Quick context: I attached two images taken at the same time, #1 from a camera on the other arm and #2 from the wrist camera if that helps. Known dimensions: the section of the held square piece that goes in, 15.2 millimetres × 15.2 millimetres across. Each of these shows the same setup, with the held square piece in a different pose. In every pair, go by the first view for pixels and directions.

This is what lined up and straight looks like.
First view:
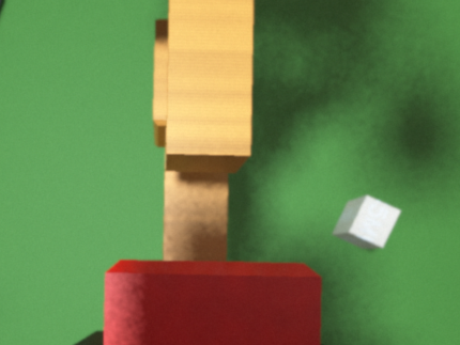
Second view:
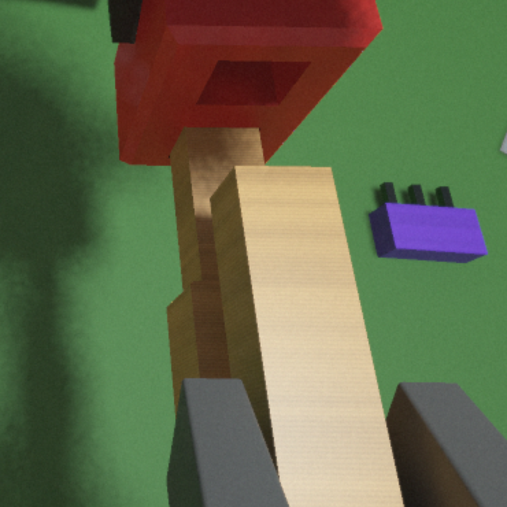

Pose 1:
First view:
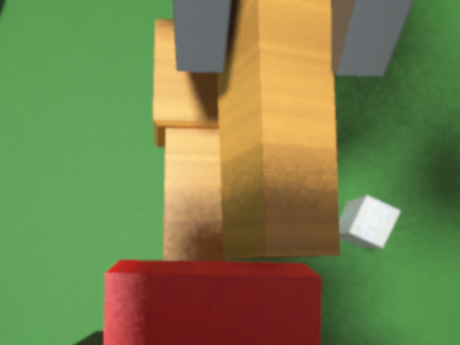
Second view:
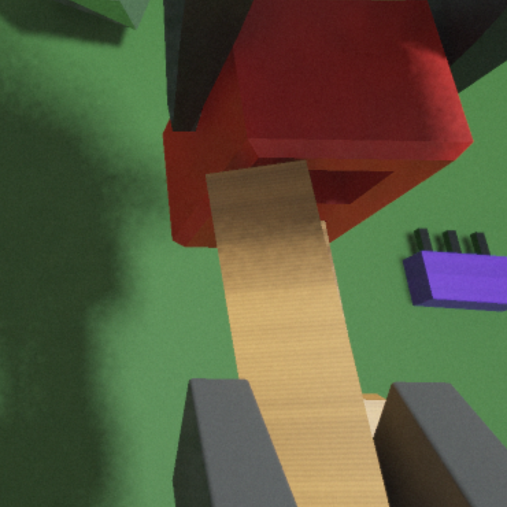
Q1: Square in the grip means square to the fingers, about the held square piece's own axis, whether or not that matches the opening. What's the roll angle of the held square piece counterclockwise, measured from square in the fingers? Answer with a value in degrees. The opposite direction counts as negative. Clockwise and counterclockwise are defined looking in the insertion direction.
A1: +19
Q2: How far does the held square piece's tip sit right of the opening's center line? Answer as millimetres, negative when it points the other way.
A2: +14.4
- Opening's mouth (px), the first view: (202, 261)

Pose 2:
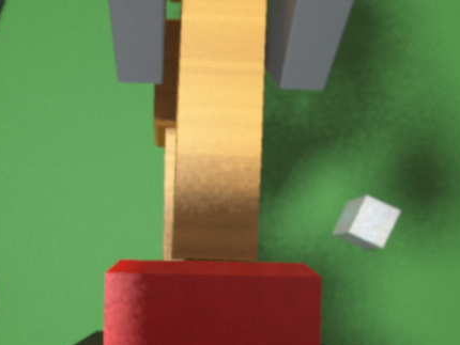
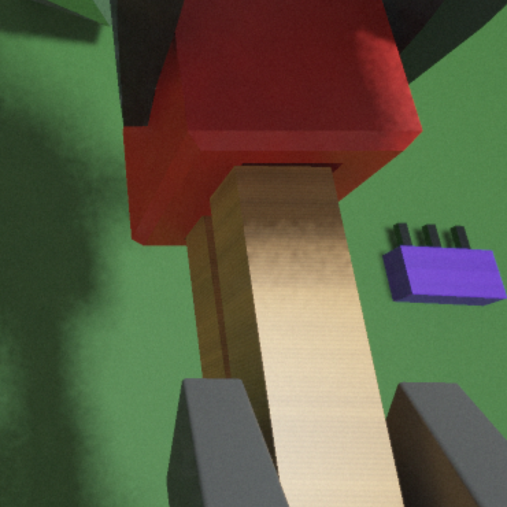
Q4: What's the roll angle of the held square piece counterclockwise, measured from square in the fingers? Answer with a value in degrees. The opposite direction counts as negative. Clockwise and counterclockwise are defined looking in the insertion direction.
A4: 0
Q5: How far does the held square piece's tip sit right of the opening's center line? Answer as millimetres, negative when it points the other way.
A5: +1.6
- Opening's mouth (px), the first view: (202, 261)

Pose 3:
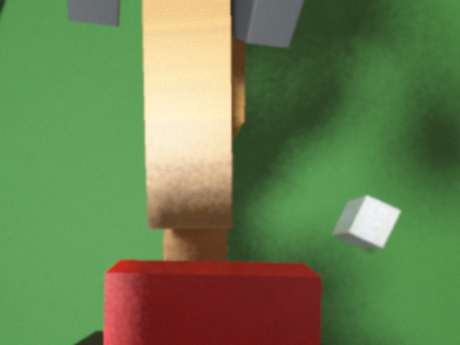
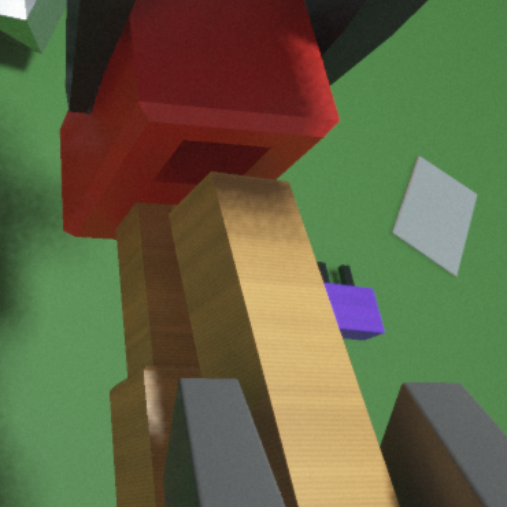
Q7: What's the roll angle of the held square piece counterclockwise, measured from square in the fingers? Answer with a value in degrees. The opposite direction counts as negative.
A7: -17
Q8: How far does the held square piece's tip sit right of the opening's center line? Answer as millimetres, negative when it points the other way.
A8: -2.2
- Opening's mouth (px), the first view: (202, 261)
